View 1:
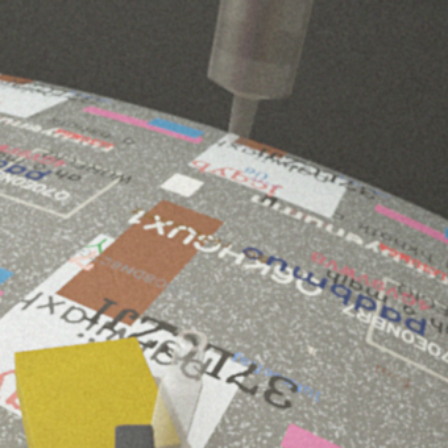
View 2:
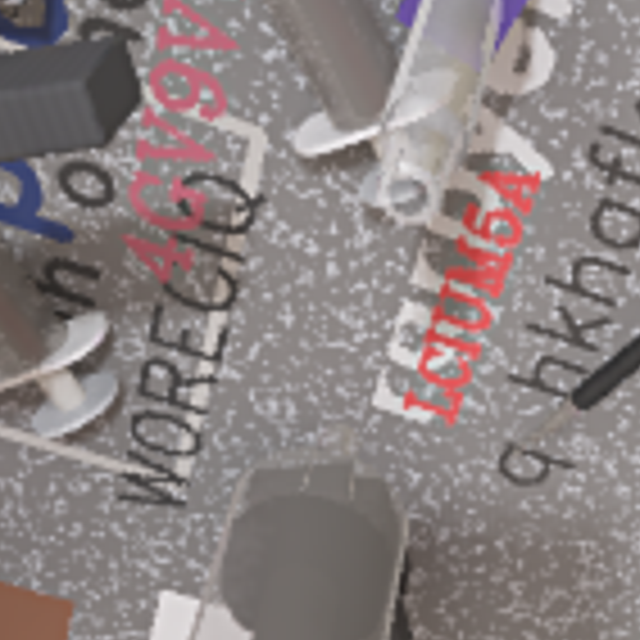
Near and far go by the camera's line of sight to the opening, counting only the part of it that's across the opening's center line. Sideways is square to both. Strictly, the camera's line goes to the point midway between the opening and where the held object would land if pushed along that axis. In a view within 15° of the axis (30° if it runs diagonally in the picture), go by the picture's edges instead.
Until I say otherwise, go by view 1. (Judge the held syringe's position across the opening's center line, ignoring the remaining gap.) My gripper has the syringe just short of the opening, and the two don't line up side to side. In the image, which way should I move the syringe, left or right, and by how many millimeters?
Right, 0.6 mm
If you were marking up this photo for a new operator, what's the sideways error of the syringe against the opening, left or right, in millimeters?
Left, 0.6 mm
